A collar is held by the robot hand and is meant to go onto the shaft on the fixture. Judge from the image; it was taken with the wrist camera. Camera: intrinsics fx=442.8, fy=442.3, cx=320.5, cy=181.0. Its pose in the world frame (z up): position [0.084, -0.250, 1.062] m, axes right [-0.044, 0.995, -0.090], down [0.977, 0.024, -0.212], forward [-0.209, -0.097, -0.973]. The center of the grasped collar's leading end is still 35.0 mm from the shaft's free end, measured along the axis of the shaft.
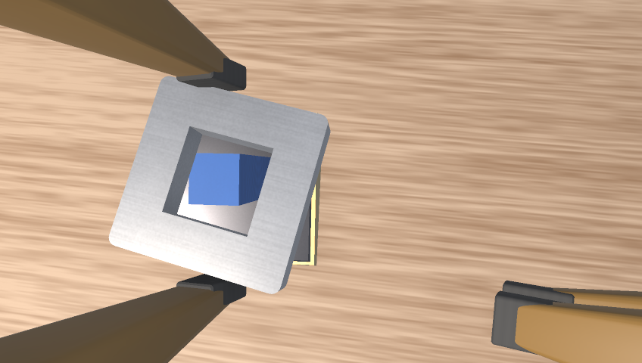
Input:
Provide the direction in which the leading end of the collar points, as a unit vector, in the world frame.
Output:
[-0.08, 0.00, -1.00]

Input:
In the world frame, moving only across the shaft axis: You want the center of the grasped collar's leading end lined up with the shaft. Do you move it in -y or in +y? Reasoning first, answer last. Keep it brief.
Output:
Move down in the image ≈ -2.5 mm, along [0.96, 0.11, -0.24]
Move away from the camera ≈ 17.1 mm, along [0.11, -0.99, -0.03]
y: -2.5 × 0.11 + 17.1 × -0.99 = -17.2 mm
=> -y

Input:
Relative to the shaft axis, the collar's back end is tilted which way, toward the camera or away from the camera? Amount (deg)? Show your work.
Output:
Leading end at (228, 184)
10 mm back along its center line: (218, 180)
If it were straight, that would be at (218, 185)
The difference has a component of 0.6 px toward the camera
At about 3.16 px/mm, that's 0.6 / 3.16 = 0.2 mm
Its back end leans asin(0.2 / 10) = 1° that way, so its leading end points away from the camera
=> 1 deg toward

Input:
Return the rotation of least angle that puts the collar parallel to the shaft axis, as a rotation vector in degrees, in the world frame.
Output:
[0, 9, 0]

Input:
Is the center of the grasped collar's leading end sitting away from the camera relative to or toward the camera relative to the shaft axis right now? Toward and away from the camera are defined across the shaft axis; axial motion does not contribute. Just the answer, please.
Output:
toward

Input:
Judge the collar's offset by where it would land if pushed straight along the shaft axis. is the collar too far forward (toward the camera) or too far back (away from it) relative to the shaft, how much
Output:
too far forward, 17.1 mm

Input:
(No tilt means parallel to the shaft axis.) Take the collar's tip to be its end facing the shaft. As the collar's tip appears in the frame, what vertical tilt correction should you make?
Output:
Tip tilted up

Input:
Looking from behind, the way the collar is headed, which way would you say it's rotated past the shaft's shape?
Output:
Clockwise.

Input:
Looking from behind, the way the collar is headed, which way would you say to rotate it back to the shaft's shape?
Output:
Counterclockwise.

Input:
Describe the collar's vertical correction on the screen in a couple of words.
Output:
Move it up

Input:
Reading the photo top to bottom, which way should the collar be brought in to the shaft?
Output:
Toward the top

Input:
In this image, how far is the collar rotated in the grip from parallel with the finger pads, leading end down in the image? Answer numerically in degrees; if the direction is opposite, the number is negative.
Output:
+8

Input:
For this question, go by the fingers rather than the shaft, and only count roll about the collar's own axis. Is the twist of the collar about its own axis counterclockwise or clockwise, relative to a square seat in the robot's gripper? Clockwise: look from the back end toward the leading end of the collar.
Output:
clockwise

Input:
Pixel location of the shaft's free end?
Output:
(213, 179)

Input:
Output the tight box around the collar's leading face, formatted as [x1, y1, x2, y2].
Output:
[125, 86, 332, 292]

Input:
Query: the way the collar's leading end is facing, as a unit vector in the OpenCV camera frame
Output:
[0.09, 0.13, 0.99]

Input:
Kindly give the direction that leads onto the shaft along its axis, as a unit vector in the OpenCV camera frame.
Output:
[0.10, -0.03, 0.99]

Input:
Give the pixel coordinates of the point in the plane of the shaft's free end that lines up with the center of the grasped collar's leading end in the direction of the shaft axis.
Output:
(254, 181)
